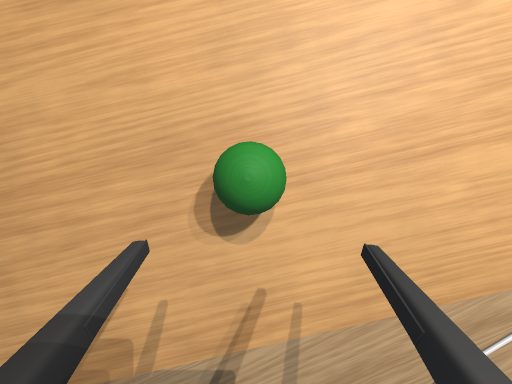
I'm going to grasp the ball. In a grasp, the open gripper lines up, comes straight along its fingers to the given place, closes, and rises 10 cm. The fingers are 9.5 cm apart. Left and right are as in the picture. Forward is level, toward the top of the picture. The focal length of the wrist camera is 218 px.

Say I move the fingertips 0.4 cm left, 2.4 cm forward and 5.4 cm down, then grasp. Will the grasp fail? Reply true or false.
false

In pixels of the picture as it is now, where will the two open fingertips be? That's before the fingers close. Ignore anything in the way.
[180, 190] and [318, 192]

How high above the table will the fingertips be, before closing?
2.5 cm

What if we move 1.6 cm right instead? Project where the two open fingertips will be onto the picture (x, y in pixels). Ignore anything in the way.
[185, 245] and [399, 249]

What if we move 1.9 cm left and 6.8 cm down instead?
[167, 221] and [292, 223]

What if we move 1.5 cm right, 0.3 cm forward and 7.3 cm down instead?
[214, 216] and [336, 218]

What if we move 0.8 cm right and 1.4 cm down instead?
[177, 238] and [363, 241]
